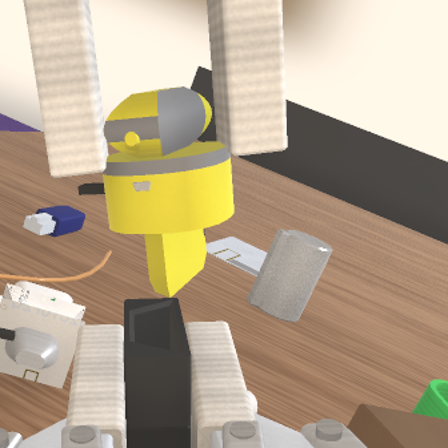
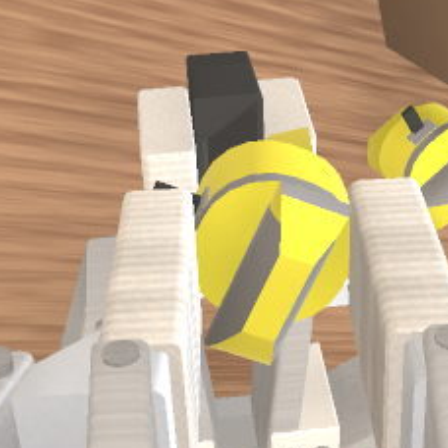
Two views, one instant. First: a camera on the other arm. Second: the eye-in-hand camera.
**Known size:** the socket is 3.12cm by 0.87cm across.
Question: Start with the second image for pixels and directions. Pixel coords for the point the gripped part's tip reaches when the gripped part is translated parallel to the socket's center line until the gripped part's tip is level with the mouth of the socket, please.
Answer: (260, 154)
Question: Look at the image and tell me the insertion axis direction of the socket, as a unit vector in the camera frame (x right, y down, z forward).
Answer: [-0.11, -0.46, 0.88]
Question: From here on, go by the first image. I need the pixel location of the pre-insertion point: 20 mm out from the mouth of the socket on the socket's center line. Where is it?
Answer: (152, 235)
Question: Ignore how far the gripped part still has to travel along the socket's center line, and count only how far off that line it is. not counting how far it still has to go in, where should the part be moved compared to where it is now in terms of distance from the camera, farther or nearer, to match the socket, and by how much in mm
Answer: nearer, 6.3 mm
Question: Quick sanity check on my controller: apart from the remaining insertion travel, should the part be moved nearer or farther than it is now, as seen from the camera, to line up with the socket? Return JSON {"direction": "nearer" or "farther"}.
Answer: {"direction": "nearer"}
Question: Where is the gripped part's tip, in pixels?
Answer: (177, 281)
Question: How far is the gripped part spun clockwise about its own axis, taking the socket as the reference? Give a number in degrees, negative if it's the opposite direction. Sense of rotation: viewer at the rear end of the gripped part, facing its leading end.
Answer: 25
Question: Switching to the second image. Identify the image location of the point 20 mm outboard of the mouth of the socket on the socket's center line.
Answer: (243, 235)
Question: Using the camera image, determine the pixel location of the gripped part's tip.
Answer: (265, 172)
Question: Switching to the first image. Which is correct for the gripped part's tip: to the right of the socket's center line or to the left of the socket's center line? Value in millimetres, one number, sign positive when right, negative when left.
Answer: 5.4
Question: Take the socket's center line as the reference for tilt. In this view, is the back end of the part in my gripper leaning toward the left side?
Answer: Yes
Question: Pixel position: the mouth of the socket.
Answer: (153, 324)
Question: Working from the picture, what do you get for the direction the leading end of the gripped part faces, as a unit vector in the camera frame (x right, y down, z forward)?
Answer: [0.12, 0.93, 0.34]
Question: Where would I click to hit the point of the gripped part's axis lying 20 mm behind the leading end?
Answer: (168, 193)
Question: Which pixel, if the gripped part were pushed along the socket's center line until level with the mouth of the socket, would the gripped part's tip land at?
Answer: (177, 314)
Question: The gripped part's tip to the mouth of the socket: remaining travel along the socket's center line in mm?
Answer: 7.8 mm
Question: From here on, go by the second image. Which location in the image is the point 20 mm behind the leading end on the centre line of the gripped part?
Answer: (270, 227)
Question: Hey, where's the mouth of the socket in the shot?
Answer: (232, 184)
